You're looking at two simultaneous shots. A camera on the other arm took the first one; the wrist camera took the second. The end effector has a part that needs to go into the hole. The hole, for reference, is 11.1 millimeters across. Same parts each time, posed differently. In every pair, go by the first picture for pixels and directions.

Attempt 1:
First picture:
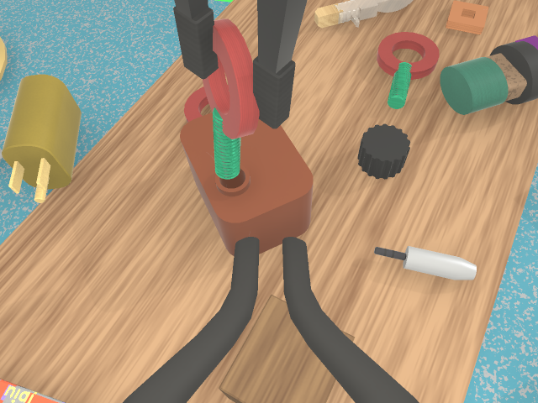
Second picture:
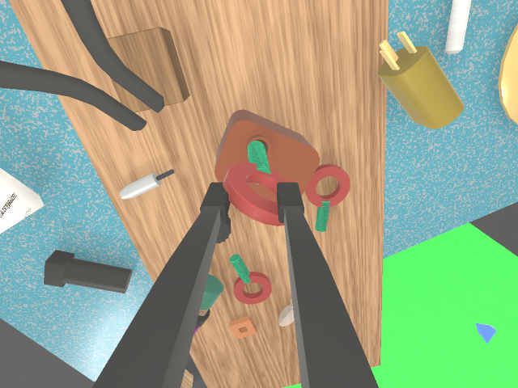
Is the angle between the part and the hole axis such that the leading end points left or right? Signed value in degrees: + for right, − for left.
-8

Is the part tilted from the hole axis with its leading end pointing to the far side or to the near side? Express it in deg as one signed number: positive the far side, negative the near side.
-6

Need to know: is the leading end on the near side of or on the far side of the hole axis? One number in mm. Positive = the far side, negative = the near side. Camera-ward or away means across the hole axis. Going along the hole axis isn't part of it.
-4.4
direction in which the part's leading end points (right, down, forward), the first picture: [-0.07, 0.63, 0.77]

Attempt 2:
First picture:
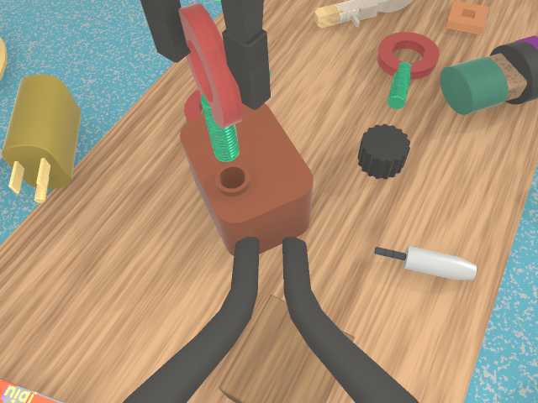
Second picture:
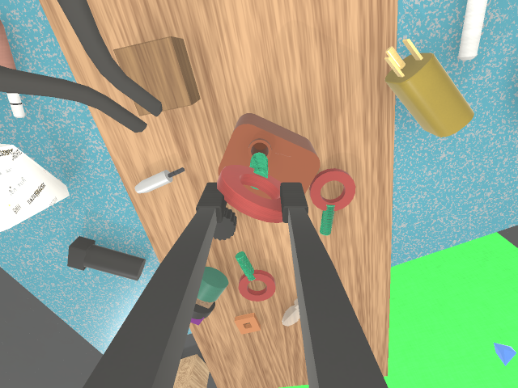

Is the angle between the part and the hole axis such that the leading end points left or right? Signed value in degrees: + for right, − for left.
0

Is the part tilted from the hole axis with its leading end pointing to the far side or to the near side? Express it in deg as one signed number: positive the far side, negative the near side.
0

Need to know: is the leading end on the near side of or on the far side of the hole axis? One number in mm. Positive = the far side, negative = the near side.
0.0
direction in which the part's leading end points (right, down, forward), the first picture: [0.04, 0.52, 0.86]
